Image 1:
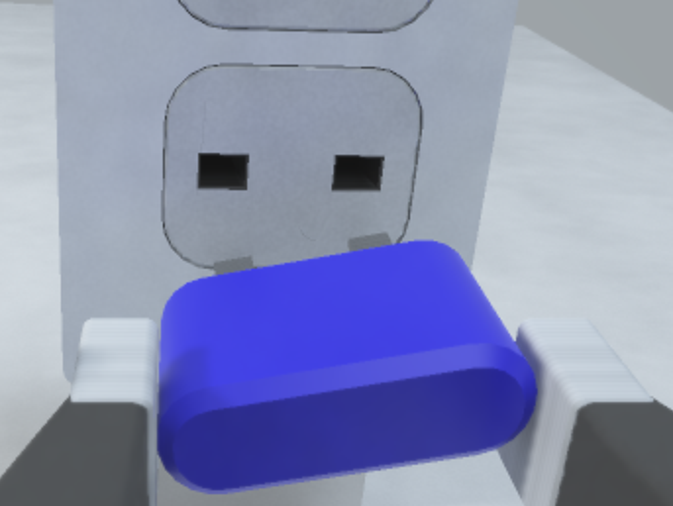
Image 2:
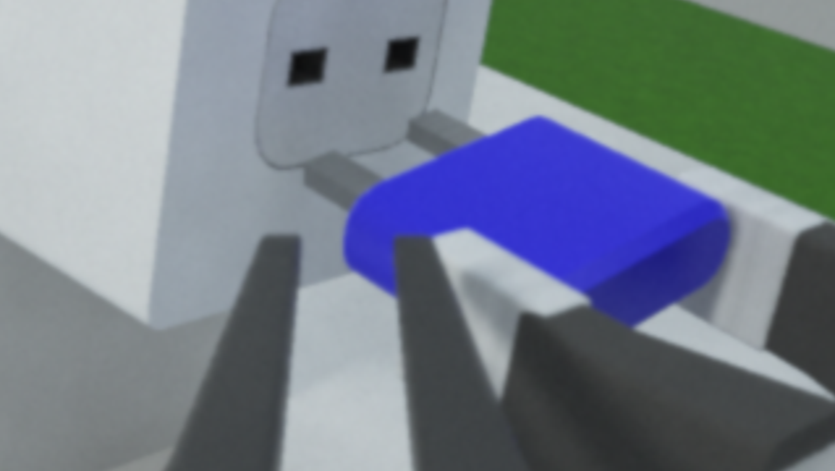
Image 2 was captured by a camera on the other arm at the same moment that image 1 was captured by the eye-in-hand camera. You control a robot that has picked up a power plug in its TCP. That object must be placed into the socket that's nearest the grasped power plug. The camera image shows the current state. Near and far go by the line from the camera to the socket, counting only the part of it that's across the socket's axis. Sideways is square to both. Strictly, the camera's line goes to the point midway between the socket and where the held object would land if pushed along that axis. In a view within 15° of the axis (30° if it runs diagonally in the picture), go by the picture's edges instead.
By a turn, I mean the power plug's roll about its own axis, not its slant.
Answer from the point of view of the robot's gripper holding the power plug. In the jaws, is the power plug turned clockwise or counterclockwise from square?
Counterclockwise
